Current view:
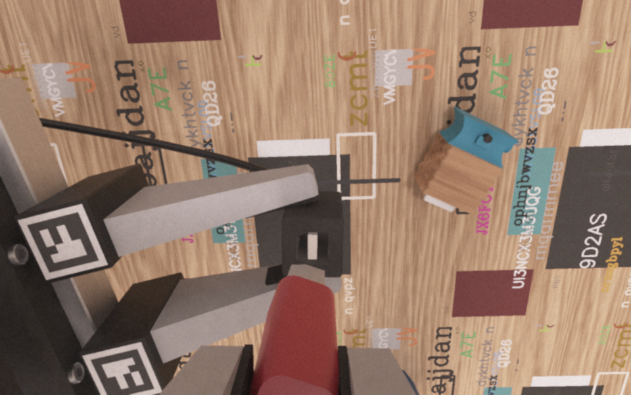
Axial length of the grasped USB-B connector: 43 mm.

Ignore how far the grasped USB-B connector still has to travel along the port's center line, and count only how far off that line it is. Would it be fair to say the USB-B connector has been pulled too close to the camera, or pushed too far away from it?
pushed
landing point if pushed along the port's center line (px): (305, 261)
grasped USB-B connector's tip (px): (302, 280)
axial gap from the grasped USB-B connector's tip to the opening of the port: 10.2 mm
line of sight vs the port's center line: 23°
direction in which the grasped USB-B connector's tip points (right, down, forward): [0.01, -0.24, 0.97]
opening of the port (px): (312, 248)
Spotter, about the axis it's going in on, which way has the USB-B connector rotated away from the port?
Clockwise
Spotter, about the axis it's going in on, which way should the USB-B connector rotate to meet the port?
Counterclockwise
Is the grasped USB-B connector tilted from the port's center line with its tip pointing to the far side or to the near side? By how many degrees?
far side, 3°
